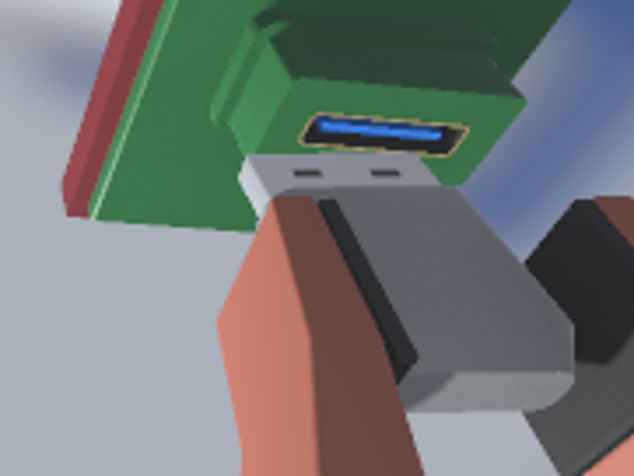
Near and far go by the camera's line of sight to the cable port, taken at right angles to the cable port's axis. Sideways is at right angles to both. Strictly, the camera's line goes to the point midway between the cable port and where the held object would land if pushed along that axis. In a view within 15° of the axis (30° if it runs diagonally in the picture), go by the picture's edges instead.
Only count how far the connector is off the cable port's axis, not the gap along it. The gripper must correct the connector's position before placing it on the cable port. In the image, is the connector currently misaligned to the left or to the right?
To the left

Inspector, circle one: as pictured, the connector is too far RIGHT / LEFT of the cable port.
Left

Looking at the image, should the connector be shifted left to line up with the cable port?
No

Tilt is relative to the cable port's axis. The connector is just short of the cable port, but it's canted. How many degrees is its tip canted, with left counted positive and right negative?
+3.1°

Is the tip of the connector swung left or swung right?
It's swung left.

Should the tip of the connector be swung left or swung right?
It should be swung right.

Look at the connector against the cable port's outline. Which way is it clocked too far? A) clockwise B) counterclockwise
B

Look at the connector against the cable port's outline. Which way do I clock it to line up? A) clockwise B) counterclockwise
A

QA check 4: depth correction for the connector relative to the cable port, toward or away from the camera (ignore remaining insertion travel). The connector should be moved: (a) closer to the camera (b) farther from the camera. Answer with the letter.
b

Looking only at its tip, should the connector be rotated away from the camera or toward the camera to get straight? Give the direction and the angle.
Toward the camera, 2.4°
